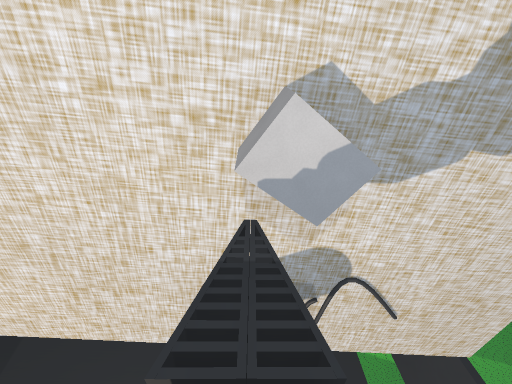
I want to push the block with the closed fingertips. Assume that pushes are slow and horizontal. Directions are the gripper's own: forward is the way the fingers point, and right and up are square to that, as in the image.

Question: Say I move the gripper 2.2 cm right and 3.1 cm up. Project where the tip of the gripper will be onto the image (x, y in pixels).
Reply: (293, 179)

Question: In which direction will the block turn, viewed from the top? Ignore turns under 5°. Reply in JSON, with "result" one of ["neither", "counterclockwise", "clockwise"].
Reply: {"result": "neither"}

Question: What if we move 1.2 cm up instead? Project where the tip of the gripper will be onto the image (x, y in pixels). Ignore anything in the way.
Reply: (250, 208)

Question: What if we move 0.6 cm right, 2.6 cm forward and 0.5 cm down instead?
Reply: (259, 208)

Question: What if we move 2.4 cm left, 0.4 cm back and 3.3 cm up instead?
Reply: (201, 177)
